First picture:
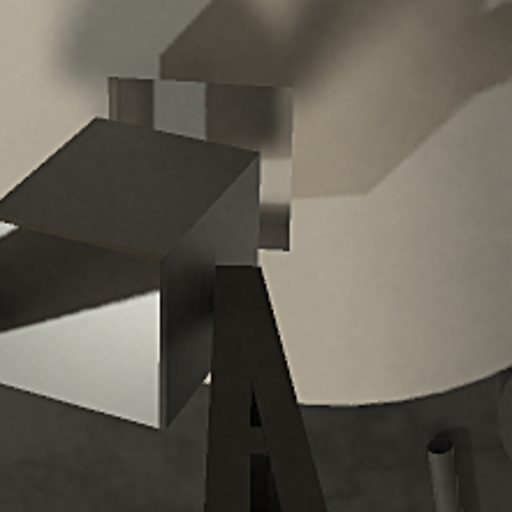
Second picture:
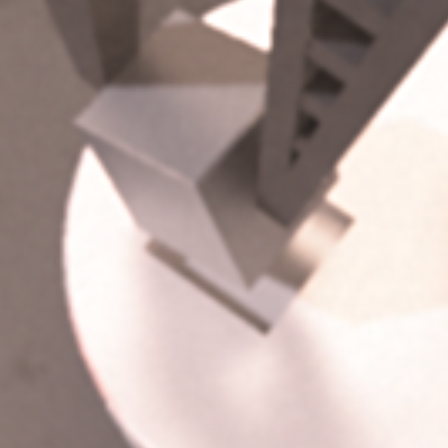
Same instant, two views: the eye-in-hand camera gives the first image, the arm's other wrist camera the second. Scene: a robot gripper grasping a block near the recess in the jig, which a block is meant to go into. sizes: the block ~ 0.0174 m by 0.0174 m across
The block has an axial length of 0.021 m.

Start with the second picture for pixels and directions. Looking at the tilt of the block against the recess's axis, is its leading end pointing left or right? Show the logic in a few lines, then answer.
Leading end at (238, 205)
20 mm back along its center line: (189, 99)
If it were straight, that would be at (232, 129)
The difference has a component of 41.1 px left
At about 9.69 px/mm, that's 41.1 / 9.69 = 4.2 mm
Its rear end leans asin(4.2 / 20) = 12° that way, so its leading end points right
Answer: right
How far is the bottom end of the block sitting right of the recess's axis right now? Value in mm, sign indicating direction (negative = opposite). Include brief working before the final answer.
Leading end at (238, 205), recess at (250, 234)
Gap along the axis ≈ 8.6 mm
Pushed straight in, it lands at (240, 233)
Its miss has a component of 9.3 px left
Scale that way ≈ 8.21 px/mm
Offset = 9.3 / 8.21 = 1.1 mm
Answer: -1.1
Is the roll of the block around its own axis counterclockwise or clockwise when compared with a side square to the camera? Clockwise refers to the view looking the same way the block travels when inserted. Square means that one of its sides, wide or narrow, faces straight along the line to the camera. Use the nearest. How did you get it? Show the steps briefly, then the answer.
Across its leading end, its midline runs from (192, 261) to (283, 151)
Square to the camera, that would run from (170, 237) to (306, 173)
So it's rolled about 30° counterclockwise
Answer: counterclockwise
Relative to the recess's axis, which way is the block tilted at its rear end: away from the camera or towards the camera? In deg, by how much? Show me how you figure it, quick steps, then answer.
Leading end at (238, 205)
20 mm back along its center line: (189, 99)
If it were straight, that would be at (232, 129)
The difference has a component of 36.5 px away from the camera
At about 8.69 px/mm, that's 36.5 / 8.69 = 4.2 mm
Its rear end leans asin(4.2 / 20) = 12° that way, so its leading end points towards the camera
Answer: away, 12°
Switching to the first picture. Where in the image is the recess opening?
(199, 165)
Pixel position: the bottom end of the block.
(178, 212)
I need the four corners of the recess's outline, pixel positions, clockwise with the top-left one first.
(108, 76), (293, 87), (289, 251), (110, 239)
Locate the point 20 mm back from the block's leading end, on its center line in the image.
(80, 316)
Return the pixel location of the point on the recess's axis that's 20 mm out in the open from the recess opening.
(171, 271)
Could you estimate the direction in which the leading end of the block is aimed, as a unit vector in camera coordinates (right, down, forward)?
[0.39, -0.32, 0.86]
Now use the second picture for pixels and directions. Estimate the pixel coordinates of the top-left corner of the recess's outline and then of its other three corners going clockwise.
(235, 136), (357, 219), (265, 336), (142, 248)
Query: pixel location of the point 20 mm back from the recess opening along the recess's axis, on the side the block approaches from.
(245, 165)
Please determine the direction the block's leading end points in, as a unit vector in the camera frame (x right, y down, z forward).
[0.23, 0.51, 0.83]
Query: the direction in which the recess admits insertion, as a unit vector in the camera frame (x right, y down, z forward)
[0.00, 0.35, 0.94]
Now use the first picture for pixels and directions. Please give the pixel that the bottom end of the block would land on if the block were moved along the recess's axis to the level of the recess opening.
(190, 169)
